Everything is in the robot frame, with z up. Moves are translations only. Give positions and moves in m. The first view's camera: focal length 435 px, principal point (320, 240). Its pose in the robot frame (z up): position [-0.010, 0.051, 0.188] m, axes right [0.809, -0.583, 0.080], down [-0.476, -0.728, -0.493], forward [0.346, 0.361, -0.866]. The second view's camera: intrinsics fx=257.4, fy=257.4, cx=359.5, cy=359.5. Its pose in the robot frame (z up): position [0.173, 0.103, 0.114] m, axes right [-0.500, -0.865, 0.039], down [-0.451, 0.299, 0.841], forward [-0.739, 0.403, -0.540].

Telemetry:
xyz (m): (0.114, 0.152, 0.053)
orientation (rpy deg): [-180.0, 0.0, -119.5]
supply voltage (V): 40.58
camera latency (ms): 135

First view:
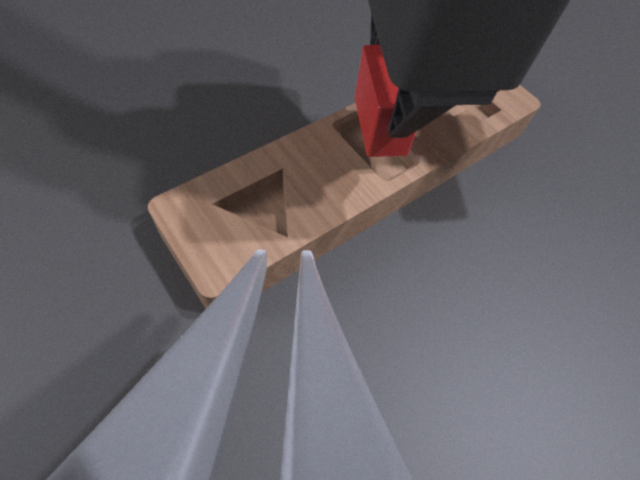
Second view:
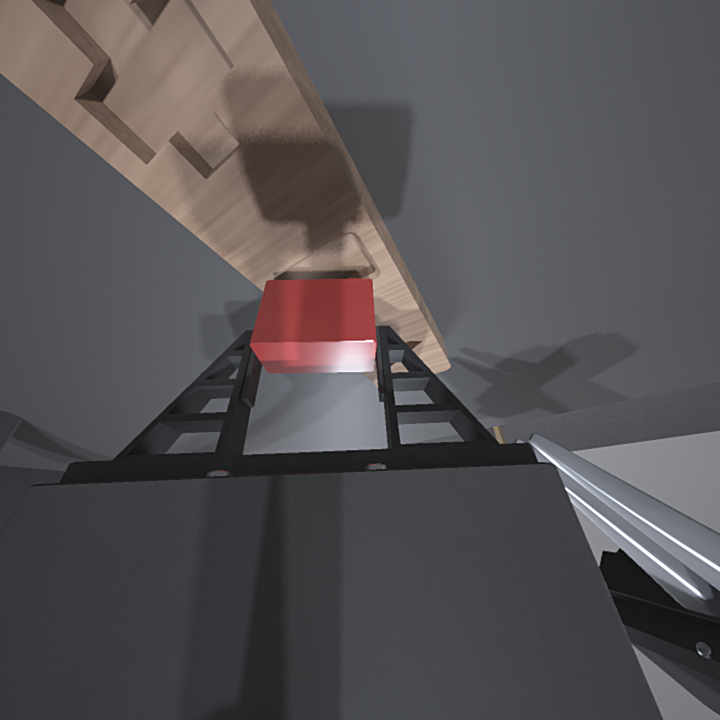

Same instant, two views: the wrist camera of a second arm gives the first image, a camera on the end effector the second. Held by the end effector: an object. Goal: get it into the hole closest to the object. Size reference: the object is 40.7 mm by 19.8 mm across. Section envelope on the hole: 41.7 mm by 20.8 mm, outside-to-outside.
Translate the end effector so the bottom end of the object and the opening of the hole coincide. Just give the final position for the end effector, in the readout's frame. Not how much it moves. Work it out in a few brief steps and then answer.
Now at (0.114, 0.152, 0.053)
Move by (0.000, 0.000, -0.012)
x: 0.114 + 0.000 = 0.114
y: 0.152 + 0.000 = 0.152
z: 0.053 - 0.012 = 0.041
Final answer: (0.114, 0.152, 0.041)
